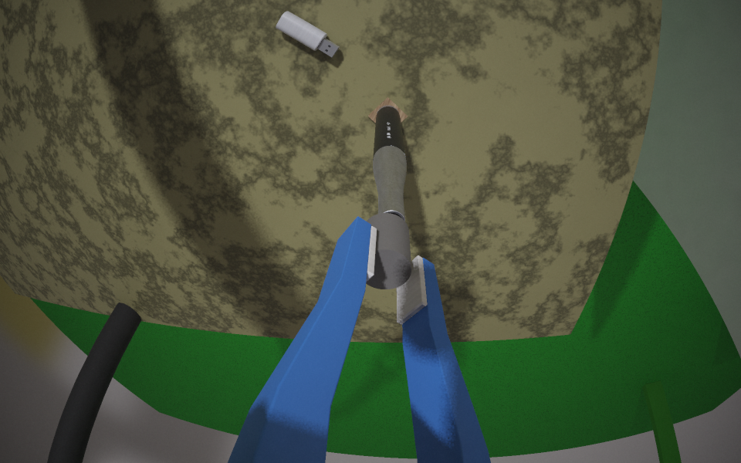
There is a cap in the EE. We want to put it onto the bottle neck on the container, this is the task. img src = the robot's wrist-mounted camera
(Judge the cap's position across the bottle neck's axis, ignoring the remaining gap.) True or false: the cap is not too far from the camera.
False
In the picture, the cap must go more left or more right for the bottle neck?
More right
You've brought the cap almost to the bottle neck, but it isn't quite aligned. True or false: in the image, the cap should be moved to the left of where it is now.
False
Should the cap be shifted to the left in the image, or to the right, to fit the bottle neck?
It should be shifted to the right.
